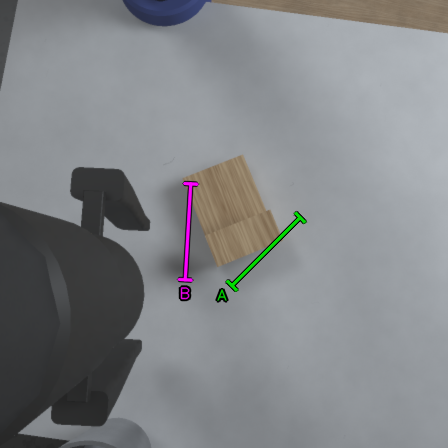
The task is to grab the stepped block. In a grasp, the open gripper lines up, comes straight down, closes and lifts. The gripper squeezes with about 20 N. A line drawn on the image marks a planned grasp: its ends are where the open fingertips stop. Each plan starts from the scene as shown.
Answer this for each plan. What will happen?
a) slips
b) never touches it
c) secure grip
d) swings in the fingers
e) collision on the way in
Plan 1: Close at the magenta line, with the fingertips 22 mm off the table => b
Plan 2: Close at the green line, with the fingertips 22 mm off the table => a
